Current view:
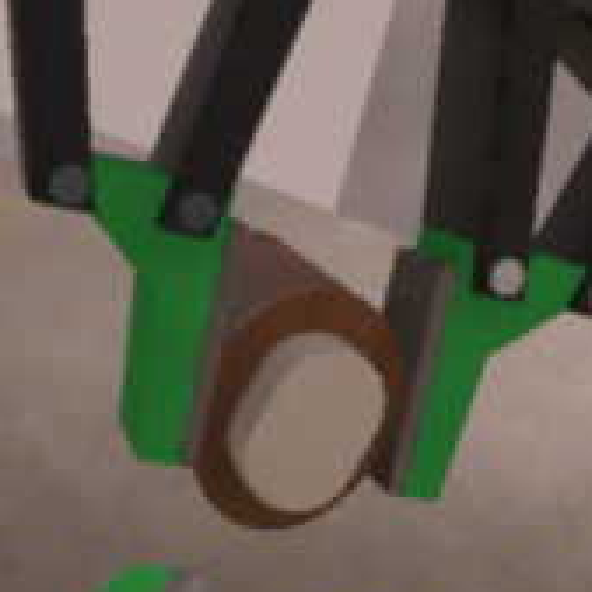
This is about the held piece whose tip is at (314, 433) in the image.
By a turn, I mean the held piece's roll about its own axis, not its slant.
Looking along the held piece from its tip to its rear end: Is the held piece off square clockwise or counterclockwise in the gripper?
Clockwise
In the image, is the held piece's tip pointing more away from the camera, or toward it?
Toward
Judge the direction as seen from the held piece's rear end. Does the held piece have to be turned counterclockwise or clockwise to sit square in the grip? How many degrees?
Clockwise, 17°
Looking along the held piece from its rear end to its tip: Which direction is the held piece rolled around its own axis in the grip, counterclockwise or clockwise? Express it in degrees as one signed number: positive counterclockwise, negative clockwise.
17
